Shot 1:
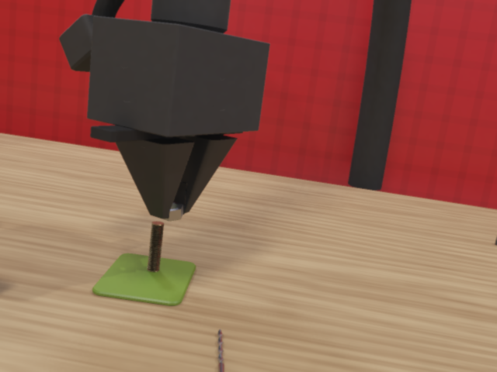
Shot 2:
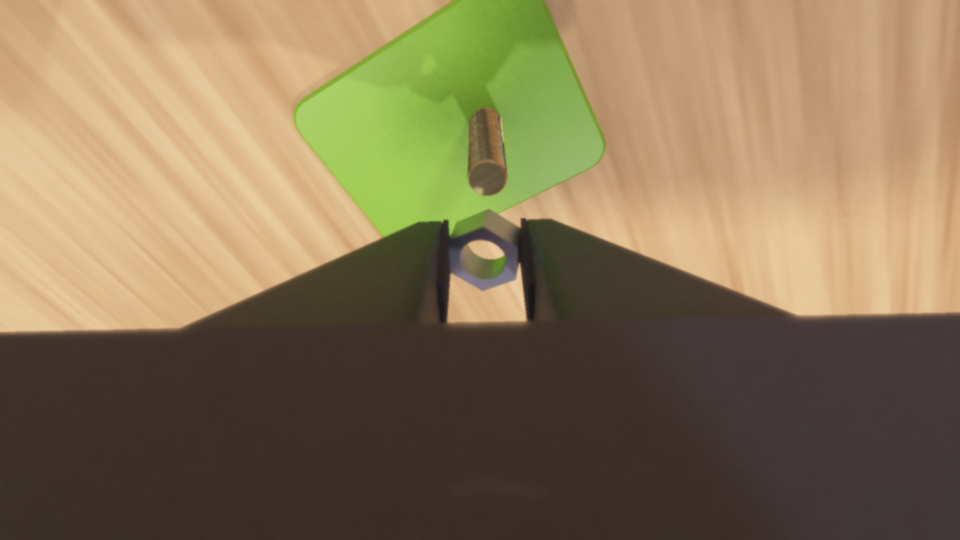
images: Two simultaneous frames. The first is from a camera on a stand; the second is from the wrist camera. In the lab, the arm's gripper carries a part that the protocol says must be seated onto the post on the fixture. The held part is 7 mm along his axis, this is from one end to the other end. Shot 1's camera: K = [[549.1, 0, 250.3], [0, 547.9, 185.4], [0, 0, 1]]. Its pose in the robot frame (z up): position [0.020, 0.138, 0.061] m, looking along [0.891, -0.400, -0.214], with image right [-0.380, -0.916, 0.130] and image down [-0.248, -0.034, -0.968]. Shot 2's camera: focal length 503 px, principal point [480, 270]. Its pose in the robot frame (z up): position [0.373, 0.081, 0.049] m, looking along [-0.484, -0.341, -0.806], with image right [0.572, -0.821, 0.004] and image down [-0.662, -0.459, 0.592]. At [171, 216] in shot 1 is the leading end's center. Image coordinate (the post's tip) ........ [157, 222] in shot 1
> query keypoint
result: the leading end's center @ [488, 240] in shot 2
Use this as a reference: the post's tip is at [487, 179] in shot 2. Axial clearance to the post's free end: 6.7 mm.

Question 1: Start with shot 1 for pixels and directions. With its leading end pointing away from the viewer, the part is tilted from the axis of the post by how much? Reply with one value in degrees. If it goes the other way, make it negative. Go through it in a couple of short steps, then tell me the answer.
If it were straight, the part would be seen about 74° from end-on
It's seen about 65° from end-on
Its back end leans 74 - 65 = 9° toward the viewer, so its leading end points away from the viewer
Answer: 9
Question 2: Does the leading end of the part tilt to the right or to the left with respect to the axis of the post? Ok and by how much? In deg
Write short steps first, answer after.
Leading end at [171, 216]
10 mm back along its center line: [171, 201]
If it were straight, that would be at [173, 200]
The difference has a component of 1.9 px to the left
At about 1.68 px/mm, that's 1.9 / 1.68 = 1.1 mm
Its back end leans asin(1.1 / 10) = 6° that way, so its leading end points to the right
Answer: 6° right
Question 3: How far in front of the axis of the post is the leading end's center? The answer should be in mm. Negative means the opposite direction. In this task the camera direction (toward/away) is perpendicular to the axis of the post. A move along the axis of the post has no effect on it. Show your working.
Shot 1: leading end at [171, 216], post at [157, 222]
Shot 2: leading end at [488, 240], post at [487, 179]
Let g be the gap along the axis, d the offset away from shot 1's camera, and s the offset to the right in shot 1
s ≈ 7.8 mm
In shot 1 it looks 4.5 mm out along the axis: 0.96 g + 0.3 d = 4.5
In shot 2 it looks -0.2 mm across the axis (right is positive): 0.8 d + 0.61 s = -0.2
Solving: g = 6.6 mm, d = -6.2 mm
Answer: 6.2
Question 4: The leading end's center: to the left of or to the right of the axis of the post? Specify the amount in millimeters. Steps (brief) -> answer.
Leading end at [171, 216], post at [157, 222]
Gap along the axis ≈ 6.7 mm
Pushed straight on, it lands at [170, 227]
Its miss has a component of 13.0 px to the right
Scale that way ≈ 1.65 px/mm
Offset = 13.0 / 1.65 = 7.9 mm
Answer: 7.9 mm right
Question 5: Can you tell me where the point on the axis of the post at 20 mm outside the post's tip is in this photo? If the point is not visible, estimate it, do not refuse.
[161, 191]
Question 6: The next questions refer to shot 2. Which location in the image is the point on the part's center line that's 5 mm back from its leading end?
[484, 254]
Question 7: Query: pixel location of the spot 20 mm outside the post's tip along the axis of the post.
[489, 233]
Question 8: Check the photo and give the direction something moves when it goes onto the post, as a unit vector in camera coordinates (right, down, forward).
[0.00, -0.59, 0.81]
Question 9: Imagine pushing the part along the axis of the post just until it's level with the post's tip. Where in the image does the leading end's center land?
[488, 223]
